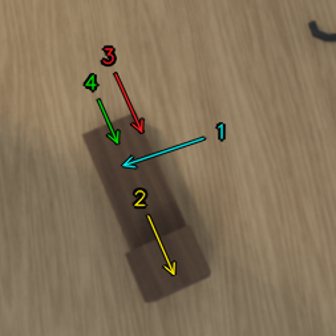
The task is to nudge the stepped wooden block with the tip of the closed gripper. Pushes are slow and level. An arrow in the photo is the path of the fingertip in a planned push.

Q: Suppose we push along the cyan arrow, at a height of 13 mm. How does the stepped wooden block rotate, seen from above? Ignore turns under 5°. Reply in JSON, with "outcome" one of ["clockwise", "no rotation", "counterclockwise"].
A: {"outcome": "counterclockwise"}
